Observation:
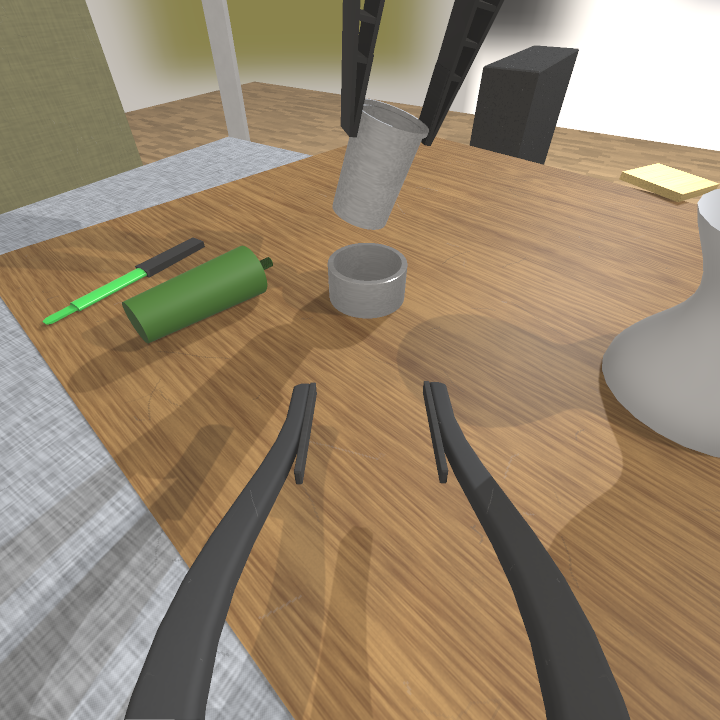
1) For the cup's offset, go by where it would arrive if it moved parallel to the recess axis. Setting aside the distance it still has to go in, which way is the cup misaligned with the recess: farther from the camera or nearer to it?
Farther

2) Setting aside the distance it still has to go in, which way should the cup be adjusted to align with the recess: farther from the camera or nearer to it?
Nearer

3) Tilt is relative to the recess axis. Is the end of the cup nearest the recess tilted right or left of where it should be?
left

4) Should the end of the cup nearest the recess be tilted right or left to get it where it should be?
right

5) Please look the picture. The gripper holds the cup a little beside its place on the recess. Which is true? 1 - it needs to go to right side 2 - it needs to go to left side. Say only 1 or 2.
1
